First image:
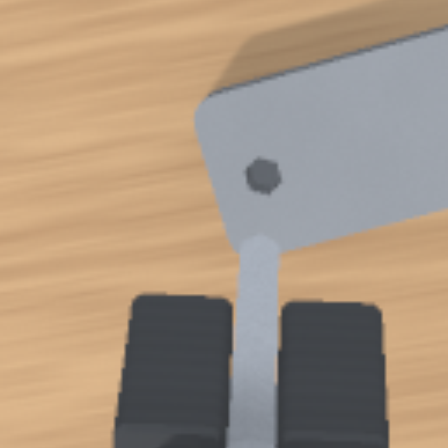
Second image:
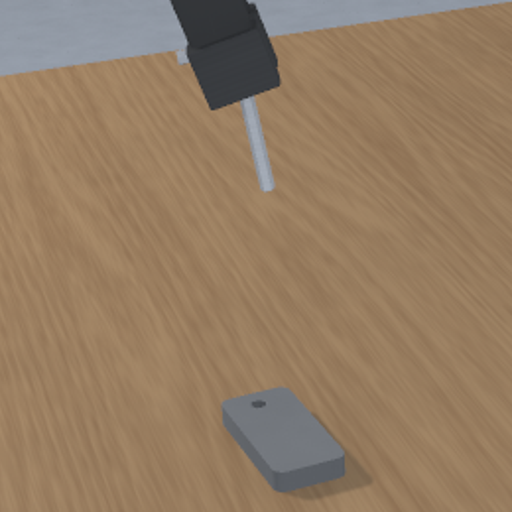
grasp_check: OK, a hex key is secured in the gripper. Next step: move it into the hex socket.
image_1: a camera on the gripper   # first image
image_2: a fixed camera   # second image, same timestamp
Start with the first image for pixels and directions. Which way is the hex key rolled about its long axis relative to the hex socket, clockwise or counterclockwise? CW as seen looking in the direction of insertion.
Clockwise

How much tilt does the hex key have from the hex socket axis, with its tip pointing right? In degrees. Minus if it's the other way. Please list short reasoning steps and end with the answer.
Tip at x=259, y=252
30 mm back along its center line: x=254, y=371
If it were straight, that would be at x=224, y=323
The difference has a component of 29.3 px right
At about 10.64 px/mm, that's 29.3 / 10.64 = 2.8 mm
Its rear end leans asin(2.8 / 30) = 5° that way, so its tip points left
Answer: -5

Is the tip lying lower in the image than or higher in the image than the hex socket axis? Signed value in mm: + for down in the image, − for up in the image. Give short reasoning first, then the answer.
Tip at x=259, y=252, hex socket at x=263, y=176
Gap along the axis ≈ 82.9 mm
Pushed straight in, it lands at x=321, y=130
Its miss has a component of 46.6 px up in the image
Scale that way ≈ 6.71 px/mm
Offset = 46.6 / 6.71 = 6.9 mm
Answer: -6.9

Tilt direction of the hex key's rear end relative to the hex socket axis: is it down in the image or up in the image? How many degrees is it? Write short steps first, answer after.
Tip at x=259, y=252
30 mm back along its center line: x=254, y=371
If it were straight, that would be at x=224, y=323
The difference has a component of 48.8 px down in the image
At about 10.34 px/mm, that's 48.8 / 10.34 = 4.7 mm
Its rear end leans asin(4.7 / 30) = 9° that way, so its tip points up in the image
Answer: 9° down
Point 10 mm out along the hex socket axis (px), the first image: x=255, y=188
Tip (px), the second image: x=268, y=188
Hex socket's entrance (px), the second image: x=258, y=403
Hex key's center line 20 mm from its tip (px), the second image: x=255, y=134
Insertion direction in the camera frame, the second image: [0.06, 0.91, 0.41]
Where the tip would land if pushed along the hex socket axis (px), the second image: x=281, y=414

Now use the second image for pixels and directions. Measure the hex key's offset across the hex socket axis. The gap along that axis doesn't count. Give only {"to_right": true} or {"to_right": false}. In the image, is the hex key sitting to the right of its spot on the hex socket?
{"to_right": true}

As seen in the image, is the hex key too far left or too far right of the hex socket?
Too far right
